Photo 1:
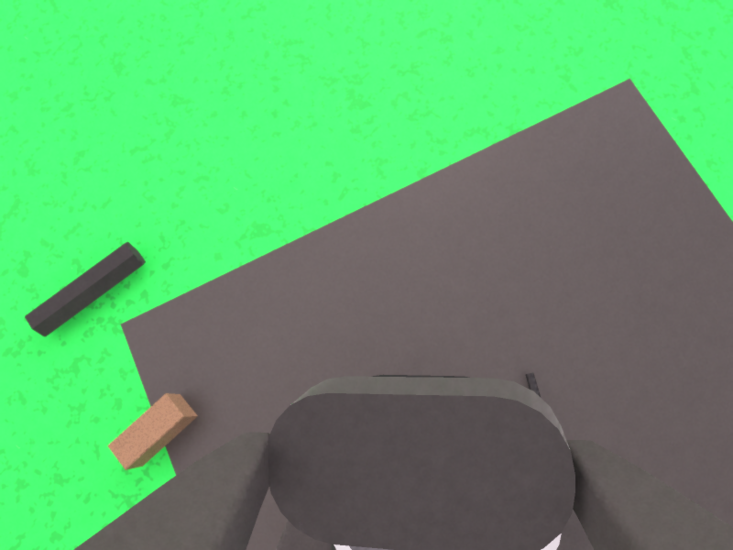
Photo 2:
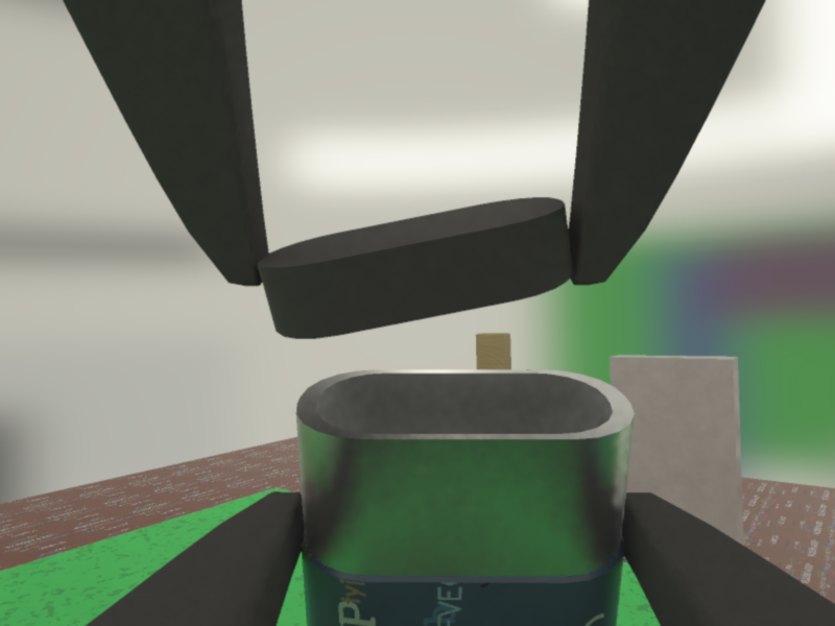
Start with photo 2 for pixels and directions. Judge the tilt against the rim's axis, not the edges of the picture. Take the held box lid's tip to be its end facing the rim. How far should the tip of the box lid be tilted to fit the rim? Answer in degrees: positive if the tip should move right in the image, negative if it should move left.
-10°
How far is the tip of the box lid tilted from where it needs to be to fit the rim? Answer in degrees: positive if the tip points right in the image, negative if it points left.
+10°
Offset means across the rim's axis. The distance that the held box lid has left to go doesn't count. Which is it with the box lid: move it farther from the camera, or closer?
Move it closer to the camera, 22 mm.
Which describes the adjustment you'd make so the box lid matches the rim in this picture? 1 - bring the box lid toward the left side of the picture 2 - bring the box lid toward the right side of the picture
2
